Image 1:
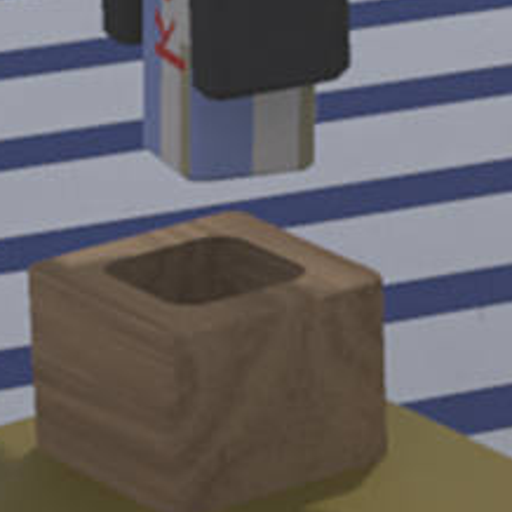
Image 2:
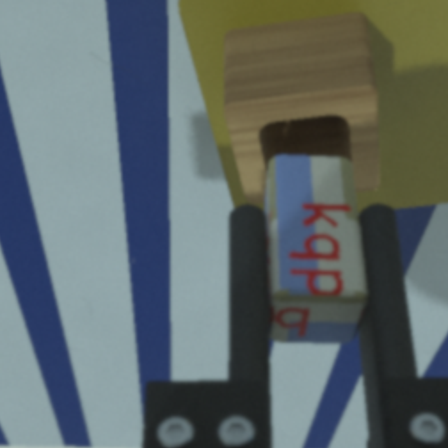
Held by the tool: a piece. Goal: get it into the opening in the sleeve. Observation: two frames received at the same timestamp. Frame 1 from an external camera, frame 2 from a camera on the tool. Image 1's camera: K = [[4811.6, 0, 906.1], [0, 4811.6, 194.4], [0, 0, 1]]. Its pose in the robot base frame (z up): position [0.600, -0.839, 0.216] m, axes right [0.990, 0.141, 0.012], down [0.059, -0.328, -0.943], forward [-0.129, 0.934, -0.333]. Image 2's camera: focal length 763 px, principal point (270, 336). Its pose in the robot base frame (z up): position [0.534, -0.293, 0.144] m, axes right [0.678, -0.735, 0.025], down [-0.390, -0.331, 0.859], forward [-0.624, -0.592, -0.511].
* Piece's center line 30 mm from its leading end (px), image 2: (316, 319)
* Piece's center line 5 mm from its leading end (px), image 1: (228, 113)
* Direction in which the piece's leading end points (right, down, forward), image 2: [-0.02, -0.83, 0.55]
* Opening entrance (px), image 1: (204, 269)
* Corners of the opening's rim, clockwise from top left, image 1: (90, 266), (225, 230), (319, 272), (183, 310)
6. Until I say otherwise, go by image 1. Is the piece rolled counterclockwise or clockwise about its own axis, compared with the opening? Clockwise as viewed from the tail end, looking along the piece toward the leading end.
Clockwise
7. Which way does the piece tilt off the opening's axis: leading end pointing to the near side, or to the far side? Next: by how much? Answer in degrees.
Near side, 1°
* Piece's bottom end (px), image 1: (228, 158)
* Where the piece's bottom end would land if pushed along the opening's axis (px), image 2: (304, 137)
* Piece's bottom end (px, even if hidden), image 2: (307, 184)
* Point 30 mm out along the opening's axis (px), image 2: (314, 277)
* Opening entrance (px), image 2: (306, 151)
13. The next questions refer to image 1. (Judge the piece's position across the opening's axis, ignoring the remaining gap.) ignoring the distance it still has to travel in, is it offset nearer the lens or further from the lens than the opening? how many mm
further from the lens, 2.1 mm
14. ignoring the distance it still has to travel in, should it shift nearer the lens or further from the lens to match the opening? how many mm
nearer the lens, 2.1 mm
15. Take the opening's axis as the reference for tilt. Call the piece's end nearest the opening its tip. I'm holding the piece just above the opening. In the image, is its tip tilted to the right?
No
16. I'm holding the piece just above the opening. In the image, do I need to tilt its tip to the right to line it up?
Yes
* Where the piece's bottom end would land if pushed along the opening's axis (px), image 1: (232, 262)
